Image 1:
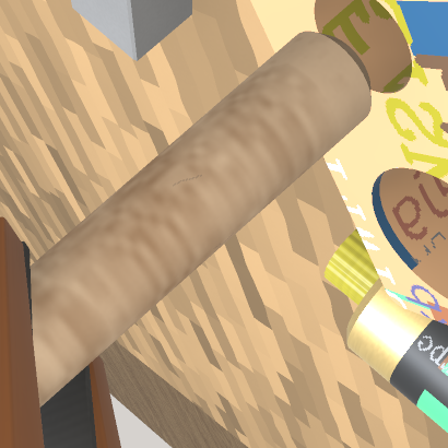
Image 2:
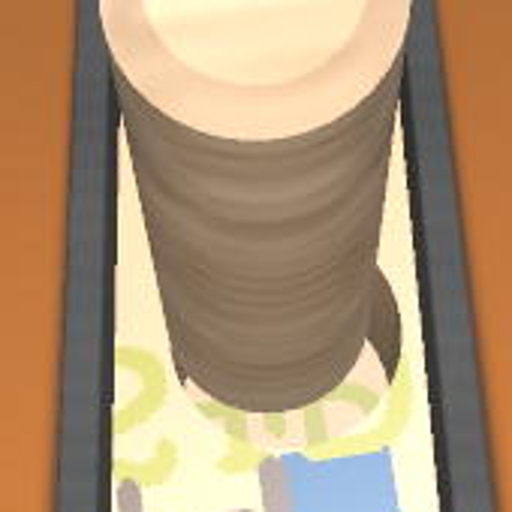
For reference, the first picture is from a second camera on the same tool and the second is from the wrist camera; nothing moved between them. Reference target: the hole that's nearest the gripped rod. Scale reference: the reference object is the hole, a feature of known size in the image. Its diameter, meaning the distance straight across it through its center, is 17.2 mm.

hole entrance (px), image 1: [361, 40]
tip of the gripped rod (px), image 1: [340, 68]
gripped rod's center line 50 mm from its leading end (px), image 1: [64, 310]
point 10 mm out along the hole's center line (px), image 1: [308, 86]
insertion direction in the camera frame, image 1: [0.74, -0.66, 0.11]
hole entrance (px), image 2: [285, 334]
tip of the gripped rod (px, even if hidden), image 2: [267, 319]
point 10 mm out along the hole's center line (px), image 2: [285, 301]
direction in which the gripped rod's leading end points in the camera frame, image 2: [-0.02, 0.27, 0.96]
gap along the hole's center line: 0.44 cm
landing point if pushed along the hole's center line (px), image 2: [268, 333]
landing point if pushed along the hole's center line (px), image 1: [363, 48]

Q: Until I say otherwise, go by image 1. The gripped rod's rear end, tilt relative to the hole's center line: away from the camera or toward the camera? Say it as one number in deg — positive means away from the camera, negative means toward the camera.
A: 0

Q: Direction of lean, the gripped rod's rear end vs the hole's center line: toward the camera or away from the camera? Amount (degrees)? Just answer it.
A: 0°

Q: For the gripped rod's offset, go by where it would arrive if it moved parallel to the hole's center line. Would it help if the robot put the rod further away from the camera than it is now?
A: No

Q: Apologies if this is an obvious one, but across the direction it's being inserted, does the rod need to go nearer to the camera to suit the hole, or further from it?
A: nearer
